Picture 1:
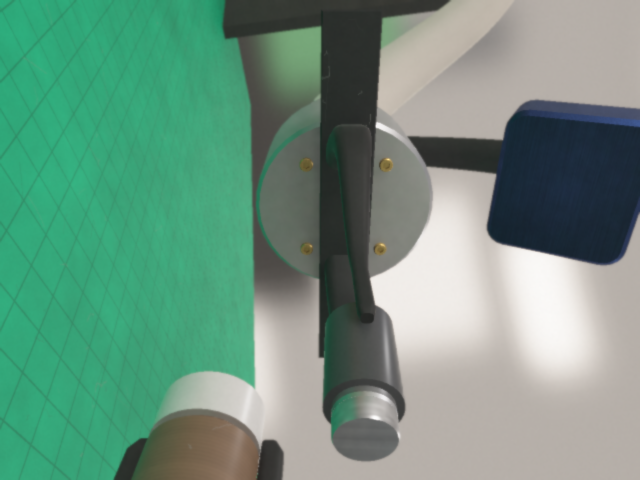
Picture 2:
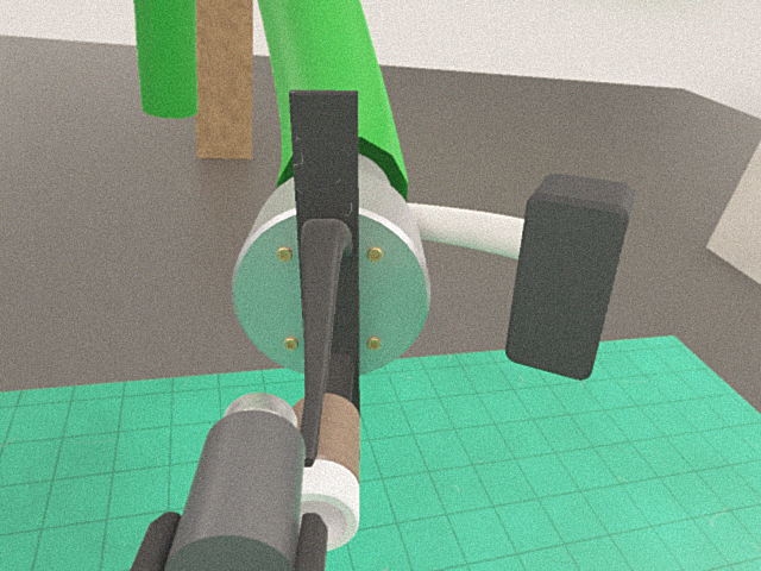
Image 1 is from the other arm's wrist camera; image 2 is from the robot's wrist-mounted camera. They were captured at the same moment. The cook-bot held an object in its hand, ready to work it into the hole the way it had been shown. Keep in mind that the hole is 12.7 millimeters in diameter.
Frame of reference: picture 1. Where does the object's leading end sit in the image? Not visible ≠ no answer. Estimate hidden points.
(365, 440)
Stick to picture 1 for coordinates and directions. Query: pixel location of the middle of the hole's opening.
(214, 408)
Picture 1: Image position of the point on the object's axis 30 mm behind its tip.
(359, 329)
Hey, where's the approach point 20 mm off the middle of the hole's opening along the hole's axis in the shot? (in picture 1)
(234, 333)
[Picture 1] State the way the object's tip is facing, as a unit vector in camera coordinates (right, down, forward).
[-0.04, 0.50, -0.87]
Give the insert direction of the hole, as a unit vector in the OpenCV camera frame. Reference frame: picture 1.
[-0.01, 0.46, -0.89]
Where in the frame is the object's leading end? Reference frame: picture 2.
(260, 420)
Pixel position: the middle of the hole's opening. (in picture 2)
(314, 523)
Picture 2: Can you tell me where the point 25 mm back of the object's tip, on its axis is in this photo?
(237, 545)
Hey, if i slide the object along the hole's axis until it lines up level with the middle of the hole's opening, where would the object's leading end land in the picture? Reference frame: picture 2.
(261, 418)
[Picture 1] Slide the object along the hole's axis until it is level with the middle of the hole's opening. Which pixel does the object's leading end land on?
(365, 442)
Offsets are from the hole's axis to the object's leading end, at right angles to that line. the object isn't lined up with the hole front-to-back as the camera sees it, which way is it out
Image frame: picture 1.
back, away from the camera
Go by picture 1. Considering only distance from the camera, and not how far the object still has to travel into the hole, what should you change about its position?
Move it closer to the camera
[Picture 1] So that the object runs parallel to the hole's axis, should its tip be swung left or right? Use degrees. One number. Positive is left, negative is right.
-1
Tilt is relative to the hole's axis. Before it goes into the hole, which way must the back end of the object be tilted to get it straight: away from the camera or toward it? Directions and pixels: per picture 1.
The back end must be tilted 3° away from the camera.
